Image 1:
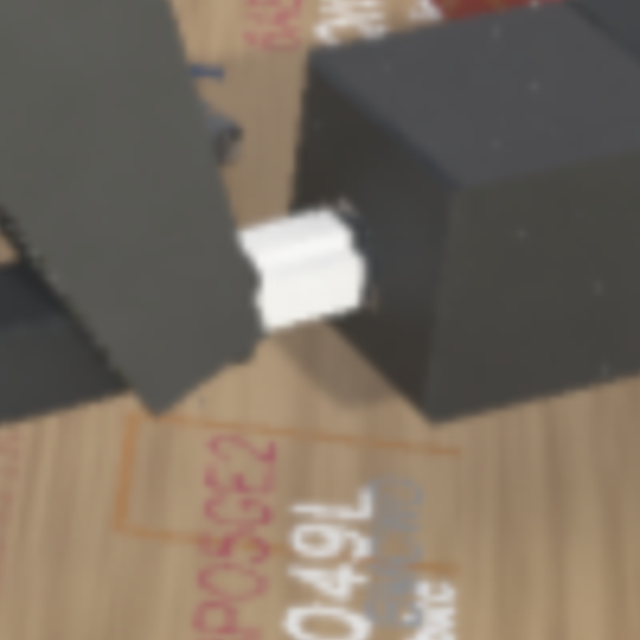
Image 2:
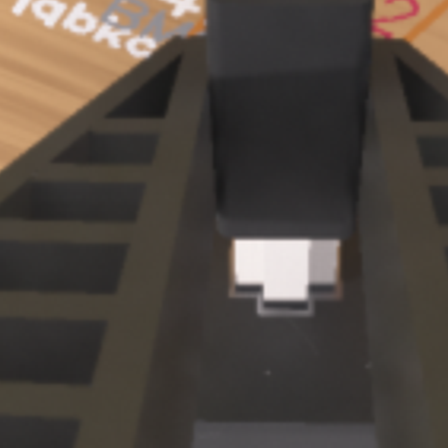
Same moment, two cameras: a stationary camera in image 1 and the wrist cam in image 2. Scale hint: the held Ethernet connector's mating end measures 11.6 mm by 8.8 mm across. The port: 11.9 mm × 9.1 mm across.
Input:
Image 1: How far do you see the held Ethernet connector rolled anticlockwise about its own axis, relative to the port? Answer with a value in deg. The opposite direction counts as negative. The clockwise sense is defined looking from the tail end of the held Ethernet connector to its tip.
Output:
0.0
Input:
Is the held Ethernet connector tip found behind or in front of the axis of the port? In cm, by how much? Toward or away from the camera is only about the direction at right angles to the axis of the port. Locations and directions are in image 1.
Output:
Behind, 0.01 cm
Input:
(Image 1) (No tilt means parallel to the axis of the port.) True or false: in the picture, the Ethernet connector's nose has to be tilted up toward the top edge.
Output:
False
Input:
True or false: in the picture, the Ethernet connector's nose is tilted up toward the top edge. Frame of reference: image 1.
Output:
True
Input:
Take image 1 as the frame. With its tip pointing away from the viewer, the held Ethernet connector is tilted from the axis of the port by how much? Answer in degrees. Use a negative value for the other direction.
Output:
-1.5
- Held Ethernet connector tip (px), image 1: (337, 258)
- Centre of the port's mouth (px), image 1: (348, 254)
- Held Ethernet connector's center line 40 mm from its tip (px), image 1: (47, 332)
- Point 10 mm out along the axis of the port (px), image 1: (277, 270)
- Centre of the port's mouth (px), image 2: (285, 268)
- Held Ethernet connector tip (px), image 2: (285, 260)
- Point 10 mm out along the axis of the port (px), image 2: (286, 224)
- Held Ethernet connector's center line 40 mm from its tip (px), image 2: (289, 33)
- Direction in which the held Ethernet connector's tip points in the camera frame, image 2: [0.00, 0.67, 0.74]
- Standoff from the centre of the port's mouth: 0.15 cm
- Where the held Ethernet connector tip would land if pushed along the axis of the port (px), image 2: (285, 267)
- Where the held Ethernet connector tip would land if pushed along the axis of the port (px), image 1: (348, 255)
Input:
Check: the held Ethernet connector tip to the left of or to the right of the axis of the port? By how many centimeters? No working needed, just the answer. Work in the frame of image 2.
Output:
0.00 cm
